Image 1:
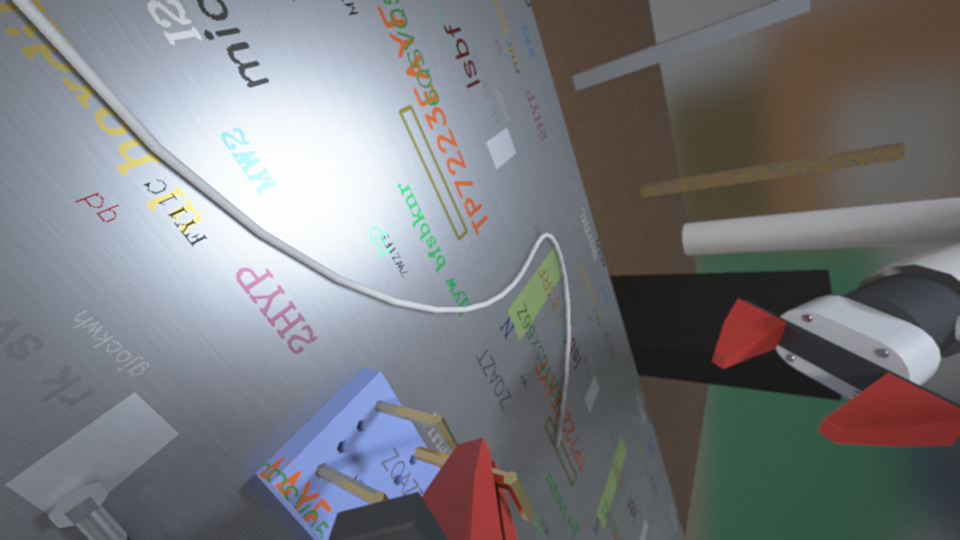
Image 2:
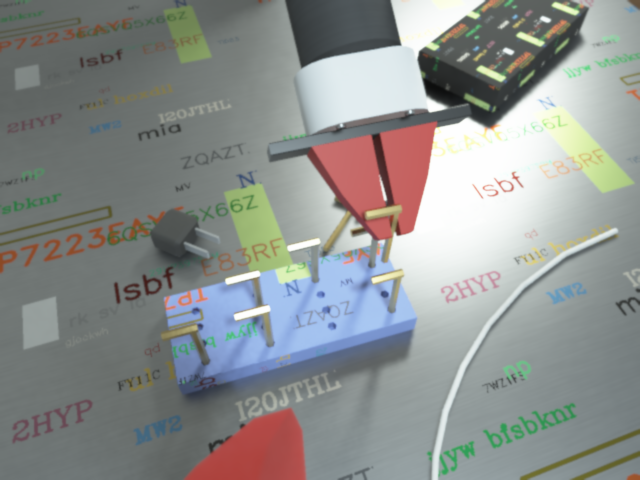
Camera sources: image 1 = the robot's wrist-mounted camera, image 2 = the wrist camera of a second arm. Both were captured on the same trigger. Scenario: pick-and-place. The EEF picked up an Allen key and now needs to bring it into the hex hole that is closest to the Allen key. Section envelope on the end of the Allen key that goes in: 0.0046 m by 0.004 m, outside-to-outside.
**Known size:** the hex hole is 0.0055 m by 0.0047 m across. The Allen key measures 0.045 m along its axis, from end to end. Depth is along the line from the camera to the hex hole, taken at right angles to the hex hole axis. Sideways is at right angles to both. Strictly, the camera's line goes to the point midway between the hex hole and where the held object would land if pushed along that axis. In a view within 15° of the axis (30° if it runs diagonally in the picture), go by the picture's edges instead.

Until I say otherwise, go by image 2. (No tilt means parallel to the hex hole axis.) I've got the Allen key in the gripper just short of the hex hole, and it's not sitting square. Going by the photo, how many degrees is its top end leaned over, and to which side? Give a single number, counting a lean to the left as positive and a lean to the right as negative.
-2°
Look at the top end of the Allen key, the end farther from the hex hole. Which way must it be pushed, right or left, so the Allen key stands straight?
Left
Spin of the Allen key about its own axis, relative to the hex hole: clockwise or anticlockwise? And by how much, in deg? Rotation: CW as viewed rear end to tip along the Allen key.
1° clockwise
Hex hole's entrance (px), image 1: (361, 425)
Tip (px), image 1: (418, 452)
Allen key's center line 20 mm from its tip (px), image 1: (458, 465)
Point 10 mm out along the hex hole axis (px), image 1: (376, 430)
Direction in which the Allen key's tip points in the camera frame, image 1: [-0.78, 0.07, 0.63]
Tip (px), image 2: (384, 260)
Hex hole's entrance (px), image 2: (384, 294)
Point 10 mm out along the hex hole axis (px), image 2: (386, 284)
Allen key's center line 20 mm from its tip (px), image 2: (389, 237)
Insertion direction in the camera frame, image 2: [0.01, 0.60, 0.80]
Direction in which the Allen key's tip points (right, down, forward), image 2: [-0.03, 0.60, 0.80]
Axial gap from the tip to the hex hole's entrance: 33.9 mm
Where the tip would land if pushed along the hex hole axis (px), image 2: (379, 293)
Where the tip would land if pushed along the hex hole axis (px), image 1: (363, 432)
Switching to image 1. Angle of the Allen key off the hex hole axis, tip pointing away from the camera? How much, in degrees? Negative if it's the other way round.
1
